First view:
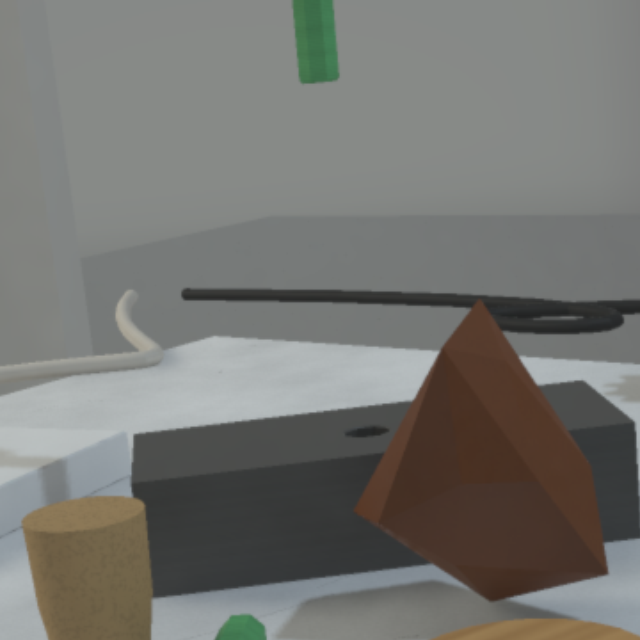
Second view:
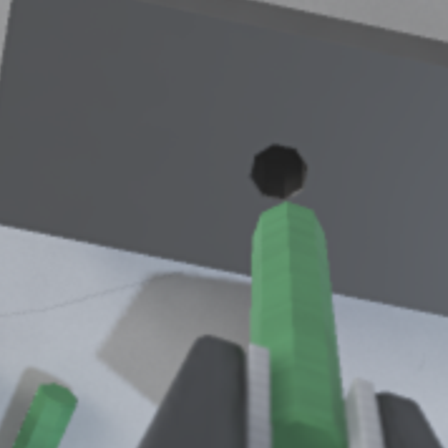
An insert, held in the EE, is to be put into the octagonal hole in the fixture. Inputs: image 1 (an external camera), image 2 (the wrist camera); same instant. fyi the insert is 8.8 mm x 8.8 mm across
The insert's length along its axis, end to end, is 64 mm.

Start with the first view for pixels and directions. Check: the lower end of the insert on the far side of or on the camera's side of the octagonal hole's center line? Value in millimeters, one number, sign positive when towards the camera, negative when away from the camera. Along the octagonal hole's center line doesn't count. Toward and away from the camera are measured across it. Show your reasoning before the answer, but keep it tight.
The first view: tip at [319, 82], octagonal hole at [367, 431]
The second view: tip at [288, 234], octagonal hole at [278, 172]
Let g be the gap along the axis, d the offset away from the first view's camera, and s the offset to the right in the first view
s ≈ -3.0 mm
In the first view it looks 78.5 mm out along the axis: 0.97 g + 0.23 d = 78.5
In the second view it looks 8.2 mm out along the axis: 0.28 g - 0.92 d + 0.28 s = 8.2
Solving: g = 77.7 mm, d = 13.8 mm
So: -13.8

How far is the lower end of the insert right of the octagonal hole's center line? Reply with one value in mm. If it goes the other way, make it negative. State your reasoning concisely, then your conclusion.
Tip at [319, 82], octagonal hole at [367, 431]
Gap along the axis ≈ 77.3 mm
Pushed straight in, it lands at [353, 418]
Its miss has a component of 12.9 px left
Scale that way ≈ 4.34 px/mm
Offset = 12.9 / 4.34 = 3.0 mm
So: -3.0

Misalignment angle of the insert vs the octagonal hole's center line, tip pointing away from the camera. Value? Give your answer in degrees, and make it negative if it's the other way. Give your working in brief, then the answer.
If it were straight, the insert would be seen about 88° from end-on
It's seen about 88° from end-on
Its back end leans 88 - 88 = 0°
So: 0

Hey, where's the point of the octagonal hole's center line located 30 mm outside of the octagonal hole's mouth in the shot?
[354, 300]

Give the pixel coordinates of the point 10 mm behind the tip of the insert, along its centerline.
[315, 36]

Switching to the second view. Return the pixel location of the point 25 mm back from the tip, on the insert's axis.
[291, 303]

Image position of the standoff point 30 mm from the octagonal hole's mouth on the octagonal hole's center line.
[278, 223]

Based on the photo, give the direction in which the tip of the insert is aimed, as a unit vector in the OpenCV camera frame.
[-0.01, -0.32, 0.95]

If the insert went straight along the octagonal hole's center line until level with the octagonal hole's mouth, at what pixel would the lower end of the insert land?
[286, 97]
